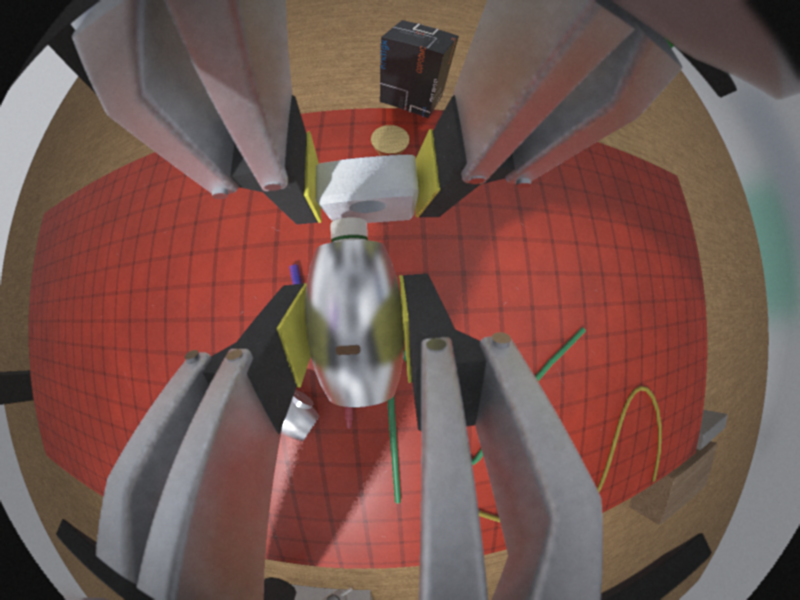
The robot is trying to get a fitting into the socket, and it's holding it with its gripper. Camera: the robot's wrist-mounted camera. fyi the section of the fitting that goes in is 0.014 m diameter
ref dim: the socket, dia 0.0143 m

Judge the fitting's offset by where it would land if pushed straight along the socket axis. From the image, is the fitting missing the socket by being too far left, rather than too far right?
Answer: Yes
